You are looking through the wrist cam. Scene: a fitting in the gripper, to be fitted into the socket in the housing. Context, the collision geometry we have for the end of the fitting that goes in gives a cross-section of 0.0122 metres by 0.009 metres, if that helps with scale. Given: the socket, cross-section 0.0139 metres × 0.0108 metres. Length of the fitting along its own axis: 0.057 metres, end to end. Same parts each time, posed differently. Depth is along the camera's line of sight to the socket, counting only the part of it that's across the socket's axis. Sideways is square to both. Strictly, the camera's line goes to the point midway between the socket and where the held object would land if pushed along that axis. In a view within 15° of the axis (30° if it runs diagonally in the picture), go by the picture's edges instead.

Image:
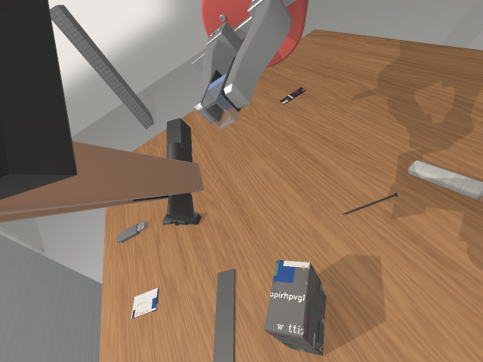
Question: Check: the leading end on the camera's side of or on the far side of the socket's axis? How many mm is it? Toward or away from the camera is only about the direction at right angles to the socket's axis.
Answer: far side, 16.9 mm
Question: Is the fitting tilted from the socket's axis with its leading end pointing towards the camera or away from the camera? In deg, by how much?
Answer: towards, 4 deg
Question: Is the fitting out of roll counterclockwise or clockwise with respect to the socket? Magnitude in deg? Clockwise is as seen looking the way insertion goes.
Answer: clockwise, 22 deg
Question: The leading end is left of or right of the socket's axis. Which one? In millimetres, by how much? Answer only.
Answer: left, 18.6 mm
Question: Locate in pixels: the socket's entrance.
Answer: (218, 116)
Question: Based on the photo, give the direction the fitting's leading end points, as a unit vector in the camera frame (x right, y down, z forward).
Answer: [-0.11, -0.94, 0.33]

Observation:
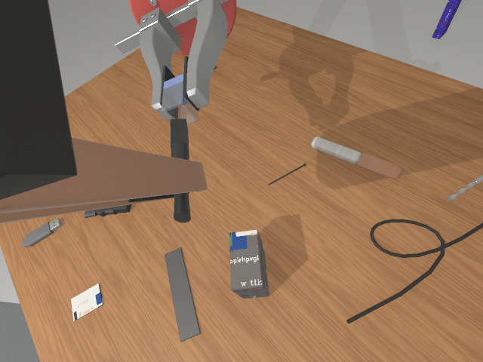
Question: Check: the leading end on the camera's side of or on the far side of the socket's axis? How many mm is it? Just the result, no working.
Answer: 0.0 mm
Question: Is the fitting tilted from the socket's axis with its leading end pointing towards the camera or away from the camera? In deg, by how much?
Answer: towards, 6 deg
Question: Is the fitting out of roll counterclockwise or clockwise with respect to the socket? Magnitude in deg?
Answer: clockwise, 29 deg
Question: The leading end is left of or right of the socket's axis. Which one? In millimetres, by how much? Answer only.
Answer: left, 0.5 mm
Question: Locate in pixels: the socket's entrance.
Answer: (180, 116)
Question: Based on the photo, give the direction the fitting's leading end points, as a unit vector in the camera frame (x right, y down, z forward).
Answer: [-0.11, -0.94, 0.33]
